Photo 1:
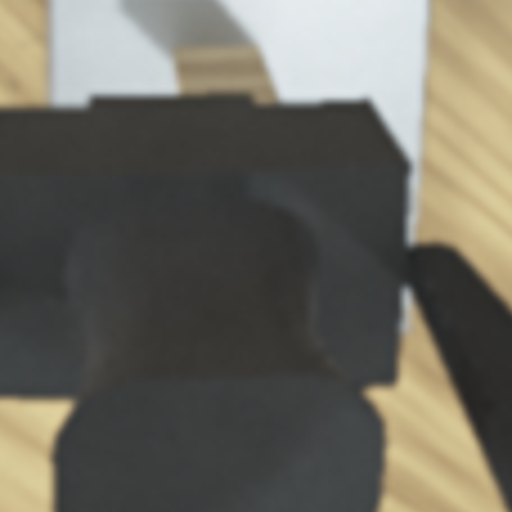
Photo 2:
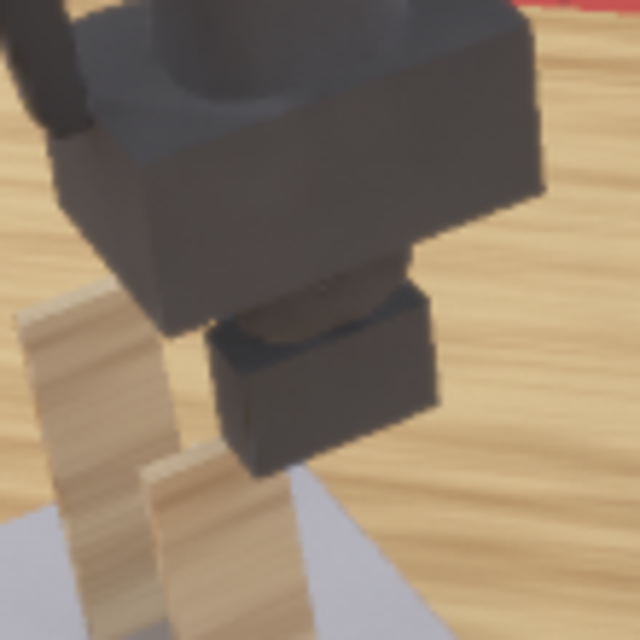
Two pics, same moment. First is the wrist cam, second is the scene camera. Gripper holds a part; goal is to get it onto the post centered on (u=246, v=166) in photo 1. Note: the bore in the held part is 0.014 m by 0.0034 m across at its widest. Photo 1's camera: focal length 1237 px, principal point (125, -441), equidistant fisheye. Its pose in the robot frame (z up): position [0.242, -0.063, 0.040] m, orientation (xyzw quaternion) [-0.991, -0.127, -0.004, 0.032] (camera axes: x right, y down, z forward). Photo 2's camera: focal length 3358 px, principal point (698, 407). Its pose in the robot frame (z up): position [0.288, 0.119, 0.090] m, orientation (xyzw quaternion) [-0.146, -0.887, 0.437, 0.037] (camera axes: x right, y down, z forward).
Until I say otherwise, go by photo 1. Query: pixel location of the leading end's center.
(170, 124)

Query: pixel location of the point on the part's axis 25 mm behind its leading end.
(182, 214)

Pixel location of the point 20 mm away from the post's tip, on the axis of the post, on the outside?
(267, 245)

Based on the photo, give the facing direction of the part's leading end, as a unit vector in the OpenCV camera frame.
[-0.01, 0.11, 0.99]

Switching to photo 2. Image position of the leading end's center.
(331, 421)

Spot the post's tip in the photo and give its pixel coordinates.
(209, 449)

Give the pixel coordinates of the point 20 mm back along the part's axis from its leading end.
(306, 240)

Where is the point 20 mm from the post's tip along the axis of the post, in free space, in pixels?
(174, 266)

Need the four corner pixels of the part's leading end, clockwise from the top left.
(218, 436), (402, 361), (444, 407), (257, 484)

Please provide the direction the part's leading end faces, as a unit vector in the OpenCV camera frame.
[0.03, 0.76, 0.64]

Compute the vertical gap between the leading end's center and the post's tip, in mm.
3

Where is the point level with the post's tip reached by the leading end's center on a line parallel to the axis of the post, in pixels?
(336, 452)

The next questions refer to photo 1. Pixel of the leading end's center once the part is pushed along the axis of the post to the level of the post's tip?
(168, 113)

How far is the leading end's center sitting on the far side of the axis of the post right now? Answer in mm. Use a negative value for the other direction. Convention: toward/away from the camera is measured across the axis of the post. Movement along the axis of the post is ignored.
-9

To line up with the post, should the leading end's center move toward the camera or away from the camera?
away

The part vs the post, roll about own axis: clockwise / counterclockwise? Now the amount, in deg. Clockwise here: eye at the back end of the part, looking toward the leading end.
0 deg

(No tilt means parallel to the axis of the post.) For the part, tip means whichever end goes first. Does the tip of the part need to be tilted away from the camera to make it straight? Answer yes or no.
no

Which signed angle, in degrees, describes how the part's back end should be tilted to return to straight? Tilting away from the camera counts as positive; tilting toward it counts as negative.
+3°
